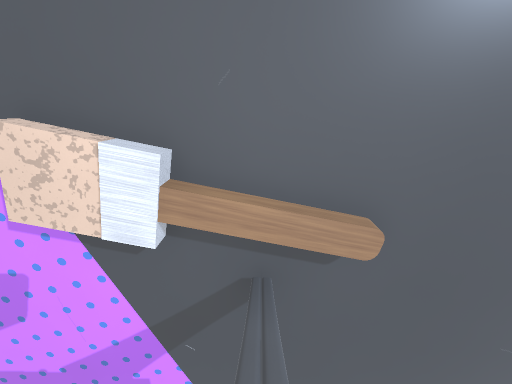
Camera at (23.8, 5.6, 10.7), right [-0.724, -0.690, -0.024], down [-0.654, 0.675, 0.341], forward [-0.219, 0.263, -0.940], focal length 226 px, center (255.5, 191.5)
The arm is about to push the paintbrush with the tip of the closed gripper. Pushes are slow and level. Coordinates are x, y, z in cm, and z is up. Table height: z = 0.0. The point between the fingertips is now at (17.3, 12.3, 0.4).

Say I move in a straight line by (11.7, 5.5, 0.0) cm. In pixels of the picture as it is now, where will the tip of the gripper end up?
(26, 218)

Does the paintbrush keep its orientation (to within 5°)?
Yes

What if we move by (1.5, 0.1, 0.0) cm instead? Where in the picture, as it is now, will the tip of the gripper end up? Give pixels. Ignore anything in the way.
(240, 271)

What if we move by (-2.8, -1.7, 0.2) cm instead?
(318, 299)
